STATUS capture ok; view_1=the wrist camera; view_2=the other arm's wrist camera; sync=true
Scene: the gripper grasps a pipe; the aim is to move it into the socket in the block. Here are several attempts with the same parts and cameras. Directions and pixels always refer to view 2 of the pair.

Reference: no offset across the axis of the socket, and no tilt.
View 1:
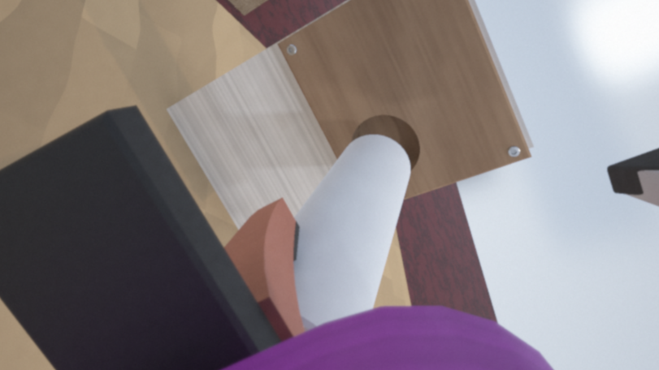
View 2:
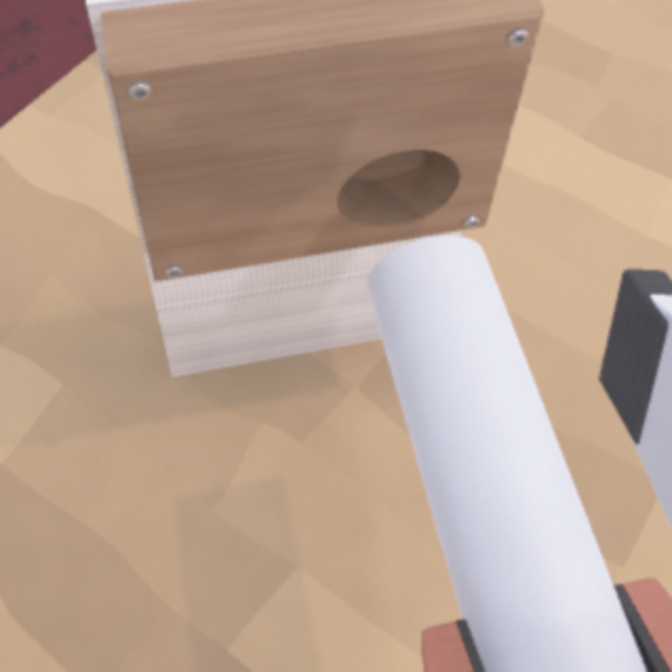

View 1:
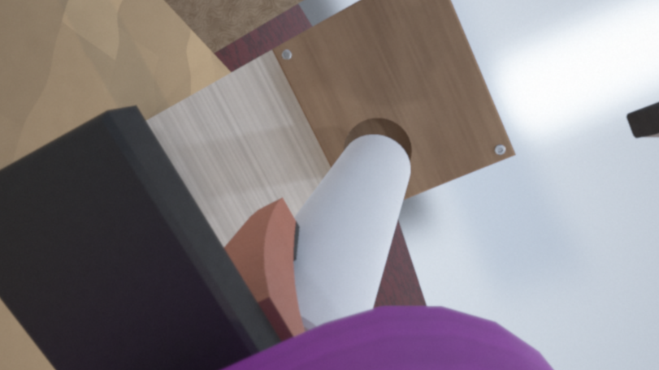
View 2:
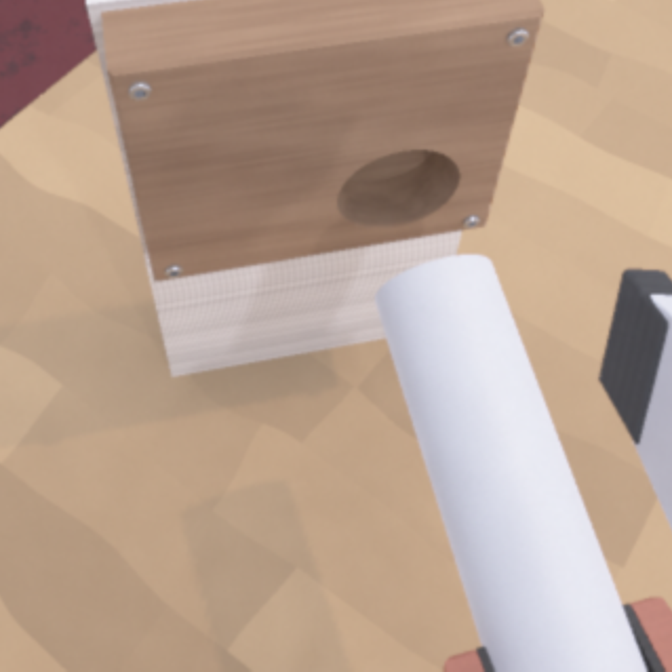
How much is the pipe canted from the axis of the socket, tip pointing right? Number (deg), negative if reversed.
0
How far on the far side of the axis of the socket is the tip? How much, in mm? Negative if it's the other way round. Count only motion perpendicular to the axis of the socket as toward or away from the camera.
0.4

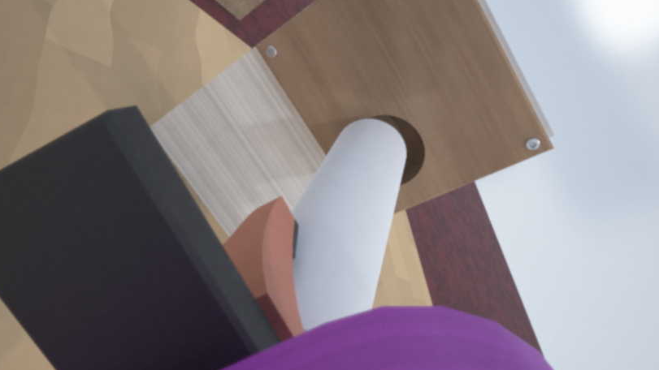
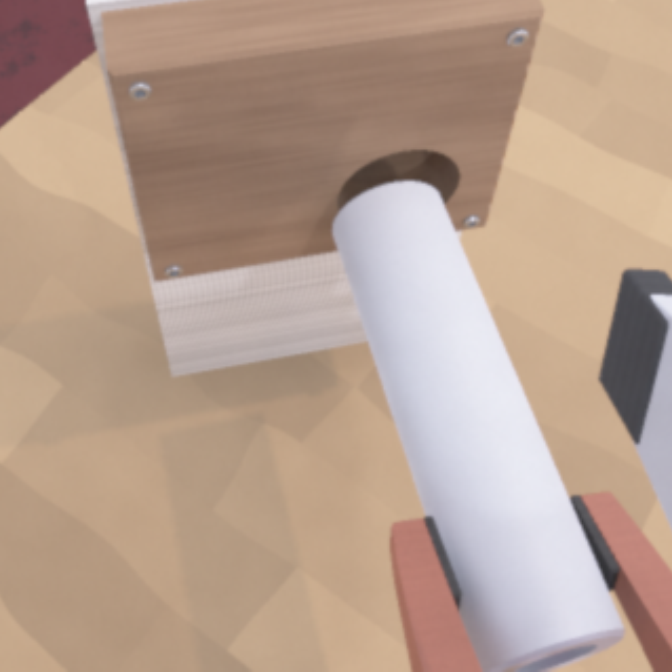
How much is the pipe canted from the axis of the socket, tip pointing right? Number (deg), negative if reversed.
-2
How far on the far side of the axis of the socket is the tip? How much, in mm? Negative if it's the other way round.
2.5

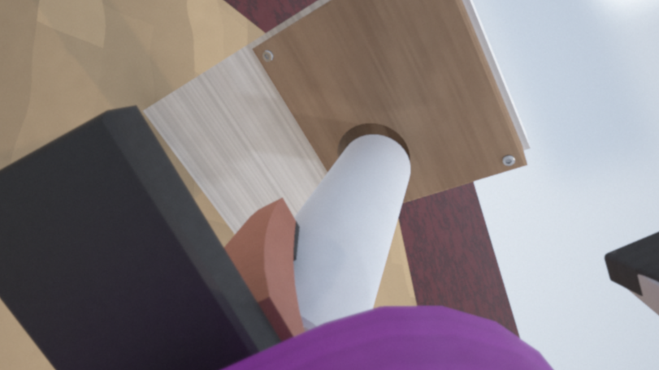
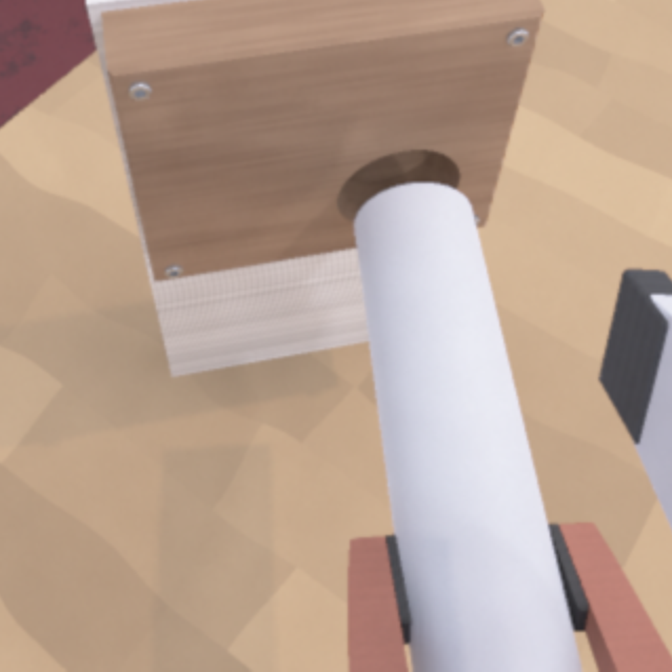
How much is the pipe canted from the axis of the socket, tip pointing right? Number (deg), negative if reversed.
7
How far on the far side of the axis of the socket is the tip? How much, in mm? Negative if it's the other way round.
-3.1
